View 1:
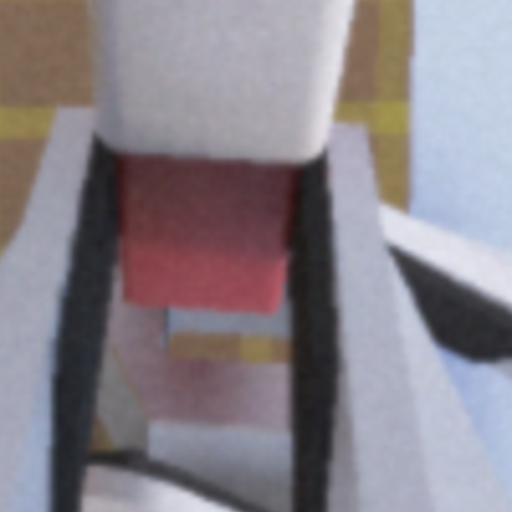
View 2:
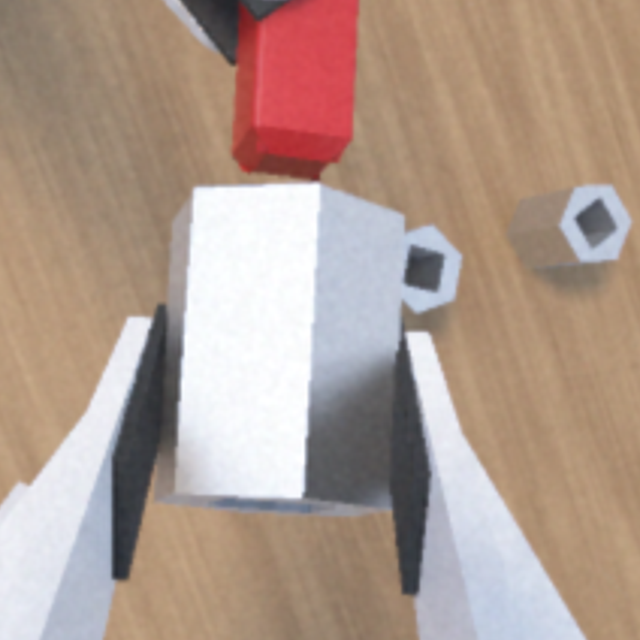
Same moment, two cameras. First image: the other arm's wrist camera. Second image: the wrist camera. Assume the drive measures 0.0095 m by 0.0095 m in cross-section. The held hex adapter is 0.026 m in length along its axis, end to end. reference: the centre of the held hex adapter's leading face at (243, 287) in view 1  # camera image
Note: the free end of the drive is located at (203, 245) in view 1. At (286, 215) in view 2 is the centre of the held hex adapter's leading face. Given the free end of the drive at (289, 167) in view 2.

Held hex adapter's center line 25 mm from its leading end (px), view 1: (231, 393)
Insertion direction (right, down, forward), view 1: [0.02, -0.34, -0.94]
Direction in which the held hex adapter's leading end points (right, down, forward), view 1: [0.02, -0.35, -0.94]
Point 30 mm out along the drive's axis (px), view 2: (271, 490)
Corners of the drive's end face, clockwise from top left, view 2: (258, 148), (341, 160), (318, 184), (239, 174)
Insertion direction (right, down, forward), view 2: [0.05, -0.99, 0.15]
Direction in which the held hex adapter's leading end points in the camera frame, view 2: [0.05, -0.99, 0.15]
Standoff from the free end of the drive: 5.5 mm
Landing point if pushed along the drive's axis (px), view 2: (289, 157)
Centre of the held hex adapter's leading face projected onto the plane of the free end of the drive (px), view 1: (247, 259)
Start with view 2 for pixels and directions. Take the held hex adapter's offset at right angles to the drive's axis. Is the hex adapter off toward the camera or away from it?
toward
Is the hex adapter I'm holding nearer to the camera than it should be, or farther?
It's nearer than it should be.
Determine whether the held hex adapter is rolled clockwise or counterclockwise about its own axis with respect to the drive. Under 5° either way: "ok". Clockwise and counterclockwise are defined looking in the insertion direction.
ok
